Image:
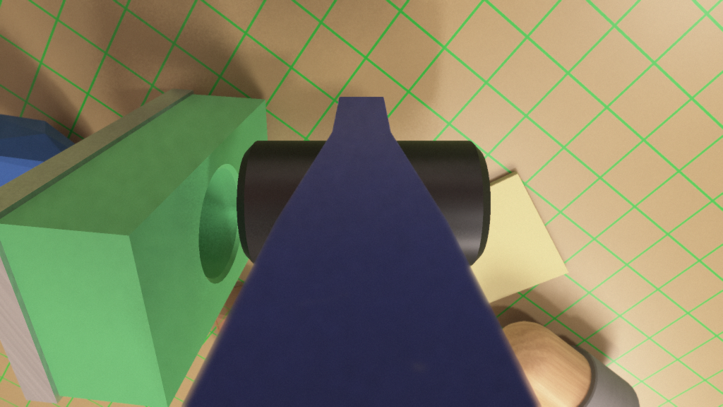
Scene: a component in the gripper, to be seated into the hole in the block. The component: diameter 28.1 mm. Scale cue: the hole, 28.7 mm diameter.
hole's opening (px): (223, 223)
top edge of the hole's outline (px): (229, 168)
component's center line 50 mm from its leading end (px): (473, 203)
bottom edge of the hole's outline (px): (218, 278)
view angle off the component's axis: 77°
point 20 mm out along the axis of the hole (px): (299, 230)
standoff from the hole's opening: 11.3 mm
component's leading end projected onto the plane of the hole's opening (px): (201, 199)
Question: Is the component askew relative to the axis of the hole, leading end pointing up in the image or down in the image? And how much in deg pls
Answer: down, 5°
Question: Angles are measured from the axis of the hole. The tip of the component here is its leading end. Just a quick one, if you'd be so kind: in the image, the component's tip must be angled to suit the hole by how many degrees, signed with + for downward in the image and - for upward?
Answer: -5°
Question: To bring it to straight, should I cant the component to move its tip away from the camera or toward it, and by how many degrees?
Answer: Tip away from the camera, 4°
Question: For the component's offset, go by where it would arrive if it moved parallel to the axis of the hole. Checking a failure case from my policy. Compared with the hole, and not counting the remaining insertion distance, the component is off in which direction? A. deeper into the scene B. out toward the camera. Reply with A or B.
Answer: B
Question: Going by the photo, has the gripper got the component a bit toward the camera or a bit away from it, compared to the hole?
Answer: A bit toward the camera, 15.6 mm.
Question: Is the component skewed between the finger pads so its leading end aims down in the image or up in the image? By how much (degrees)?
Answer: 0°
